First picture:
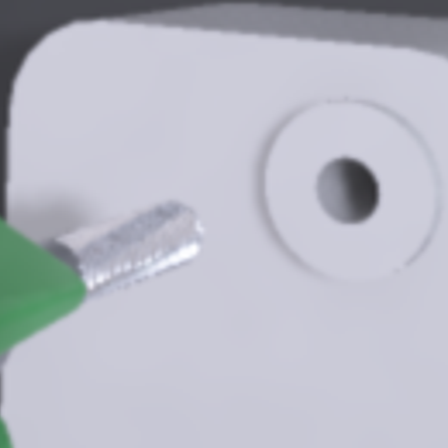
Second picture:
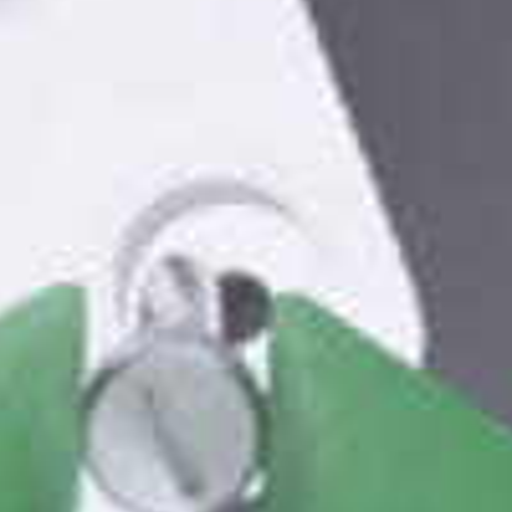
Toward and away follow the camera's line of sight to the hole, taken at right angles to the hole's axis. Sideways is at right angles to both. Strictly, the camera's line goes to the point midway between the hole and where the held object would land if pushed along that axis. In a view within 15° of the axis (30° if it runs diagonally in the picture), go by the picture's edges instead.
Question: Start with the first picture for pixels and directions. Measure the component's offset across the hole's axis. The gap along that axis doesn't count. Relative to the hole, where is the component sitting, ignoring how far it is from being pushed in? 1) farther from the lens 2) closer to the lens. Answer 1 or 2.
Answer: 1
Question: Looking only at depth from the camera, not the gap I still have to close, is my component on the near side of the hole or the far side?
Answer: It's on the far side.
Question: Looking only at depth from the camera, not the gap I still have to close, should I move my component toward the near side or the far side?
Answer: Toward the near side.
